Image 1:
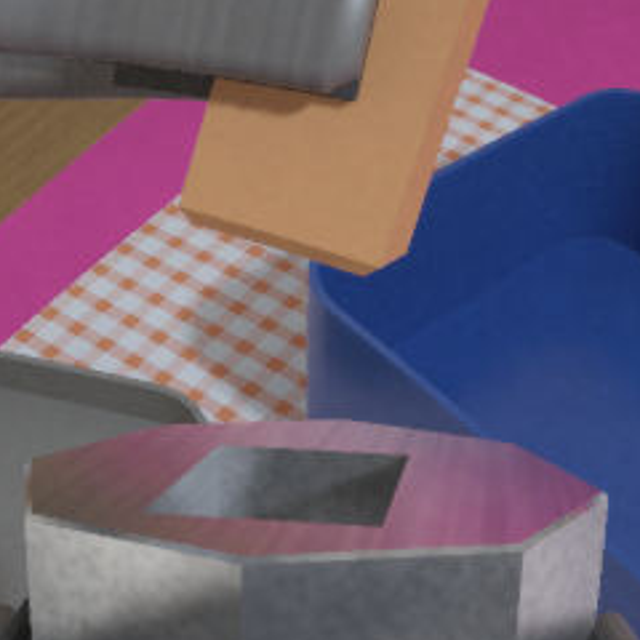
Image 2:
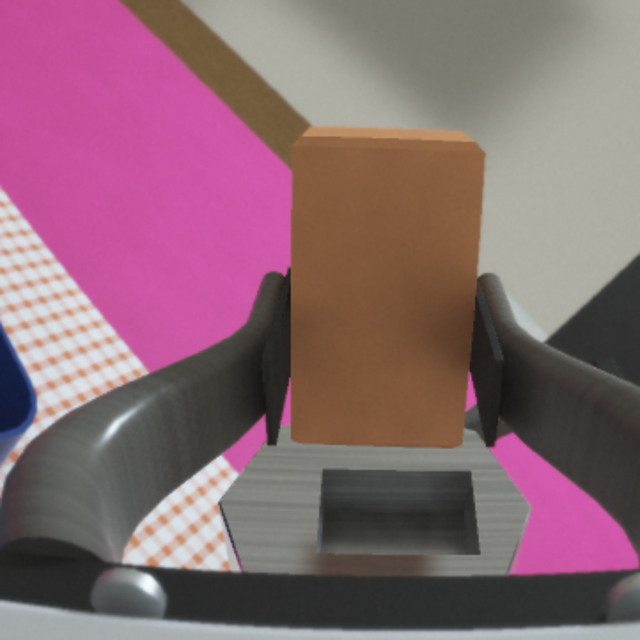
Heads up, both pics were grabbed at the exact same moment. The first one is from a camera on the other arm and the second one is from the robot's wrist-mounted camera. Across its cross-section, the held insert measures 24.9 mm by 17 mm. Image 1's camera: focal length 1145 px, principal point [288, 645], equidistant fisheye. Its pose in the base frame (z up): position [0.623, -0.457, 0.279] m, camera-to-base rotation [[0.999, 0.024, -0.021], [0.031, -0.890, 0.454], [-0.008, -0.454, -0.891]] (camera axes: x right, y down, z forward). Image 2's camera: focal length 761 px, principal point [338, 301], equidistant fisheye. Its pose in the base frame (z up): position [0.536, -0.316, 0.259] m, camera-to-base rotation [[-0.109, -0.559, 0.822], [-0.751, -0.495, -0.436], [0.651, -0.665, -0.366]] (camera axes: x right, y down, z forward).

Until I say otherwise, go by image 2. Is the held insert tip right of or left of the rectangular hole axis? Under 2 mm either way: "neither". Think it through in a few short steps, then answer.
Tip at [376, 423], rectangular hole at [397, 510]
Gap along the axis ≈ 21.1 mm
Pushed straight in, it lands at [372, 510]
Its miss has a component of 24.8 px left
Scale that way ≈ 5.73 px/mm
Offset = 24.8 / 5.73 = 4.3 mm
So: Left
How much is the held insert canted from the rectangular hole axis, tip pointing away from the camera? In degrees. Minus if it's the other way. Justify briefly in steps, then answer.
Tip at [376, 423]
30 mm back along its center line: [384, 234]
If it were straight, that would be at [381, 257]
The difference has a component of 30.4 px away from the camera
At about 3.65 px/mm, that's 30.4 / 3.65 = 8.3 mm
Its rear end leans asin(8.3 / 30) = 16° that way, so its tip points towards the camera
So: -16
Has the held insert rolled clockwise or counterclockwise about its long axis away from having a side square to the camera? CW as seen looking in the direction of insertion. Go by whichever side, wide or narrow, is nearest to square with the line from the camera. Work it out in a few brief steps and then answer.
Across its tip, its midline runs from [303, 421] to [448, 425]
Square to the camera, that would run from [304, 420] to [448, 426]
So it's rolled about 2° counterclockwise
So: Counterclockwise
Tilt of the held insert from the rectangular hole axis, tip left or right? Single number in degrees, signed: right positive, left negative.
0
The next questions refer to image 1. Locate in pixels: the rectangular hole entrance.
[289, 480]
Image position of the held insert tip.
[300, 243]
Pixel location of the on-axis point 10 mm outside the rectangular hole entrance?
[291, 370]
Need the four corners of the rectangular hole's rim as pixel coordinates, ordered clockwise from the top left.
[140, 512], [219, 445], [409, 455], [382, 527]
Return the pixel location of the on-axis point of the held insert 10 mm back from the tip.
[333, 138]
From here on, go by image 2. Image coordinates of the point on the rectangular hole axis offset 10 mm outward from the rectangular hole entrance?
[400, 472]
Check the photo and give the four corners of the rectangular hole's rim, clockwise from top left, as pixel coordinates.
[322, 468], [471, 470], [480, 554], [315, 552]
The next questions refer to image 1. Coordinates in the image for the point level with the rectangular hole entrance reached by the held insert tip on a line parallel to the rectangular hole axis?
[296, 469]
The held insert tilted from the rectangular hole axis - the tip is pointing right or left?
Left
